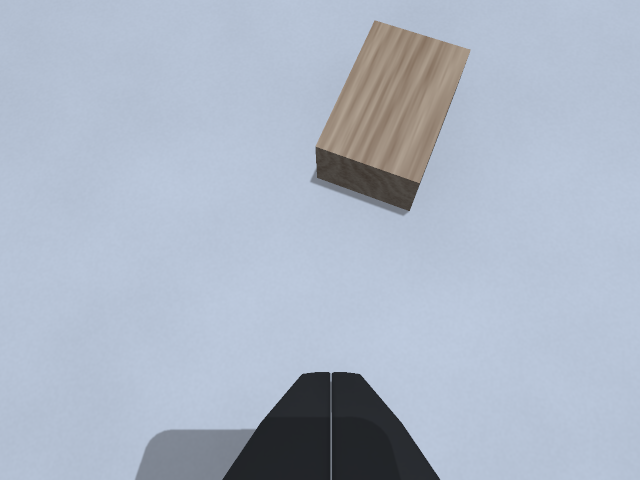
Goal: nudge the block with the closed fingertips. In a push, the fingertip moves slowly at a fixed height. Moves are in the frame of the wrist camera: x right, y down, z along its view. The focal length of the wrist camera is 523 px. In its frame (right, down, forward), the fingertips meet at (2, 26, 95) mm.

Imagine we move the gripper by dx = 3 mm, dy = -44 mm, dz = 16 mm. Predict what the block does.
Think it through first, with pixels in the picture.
The push goes from (331, 384) to (342, 157).
In the picture, it goes mostly up.
The center of mass is at (392, 115).
The push's line passes left of the center of mass.
Pushing up, left of the center of mass, turns it clockwise.
Answer: It slides, and turns clockwise by about 5° (seen from above).

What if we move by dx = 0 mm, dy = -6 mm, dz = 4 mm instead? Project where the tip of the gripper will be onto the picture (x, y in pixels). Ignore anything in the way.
(330, 348)
